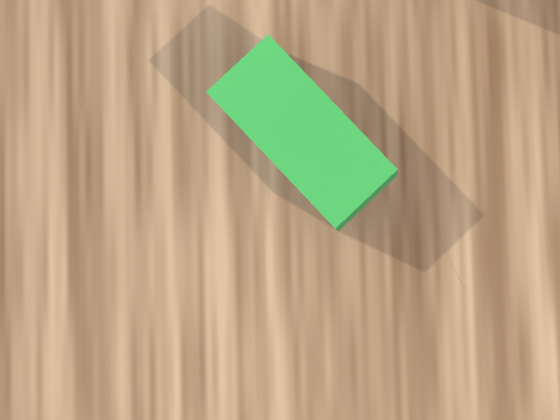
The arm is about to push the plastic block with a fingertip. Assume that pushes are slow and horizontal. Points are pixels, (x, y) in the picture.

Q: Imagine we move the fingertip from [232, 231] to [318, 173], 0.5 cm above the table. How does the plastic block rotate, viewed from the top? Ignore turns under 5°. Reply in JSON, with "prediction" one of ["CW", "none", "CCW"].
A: {"prediction": "CCW"}
